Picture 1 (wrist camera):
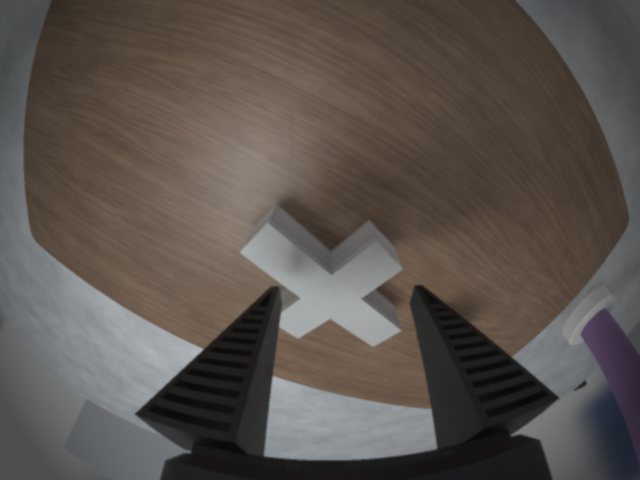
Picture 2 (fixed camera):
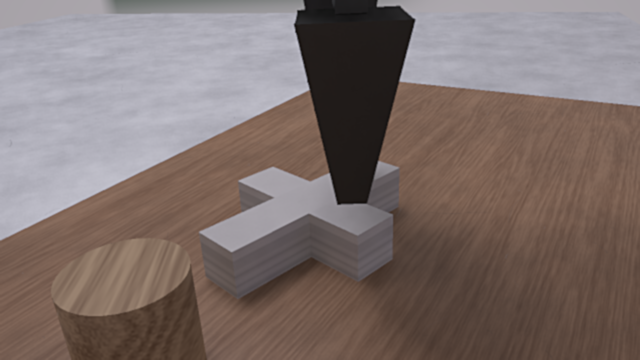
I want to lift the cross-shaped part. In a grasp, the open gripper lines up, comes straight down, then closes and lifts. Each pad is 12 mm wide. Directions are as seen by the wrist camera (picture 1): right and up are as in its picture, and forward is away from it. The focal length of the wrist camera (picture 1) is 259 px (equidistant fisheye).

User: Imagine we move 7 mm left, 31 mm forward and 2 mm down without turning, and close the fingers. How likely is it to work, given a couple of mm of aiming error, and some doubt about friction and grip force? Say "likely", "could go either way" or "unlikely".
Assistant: likely

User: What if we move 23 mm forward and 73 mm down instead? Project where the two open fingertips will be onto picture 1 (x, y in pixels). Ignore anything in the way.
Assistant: [290, 394] and [389, 392]

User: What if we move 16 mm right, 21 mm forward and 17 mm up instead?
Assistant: [315, 257] and [426, 256]

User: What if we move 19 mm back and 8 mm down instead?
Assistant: [275, 323] and [424, 320]

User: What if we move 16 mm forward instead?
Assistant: [285, 289] and [402, 288]
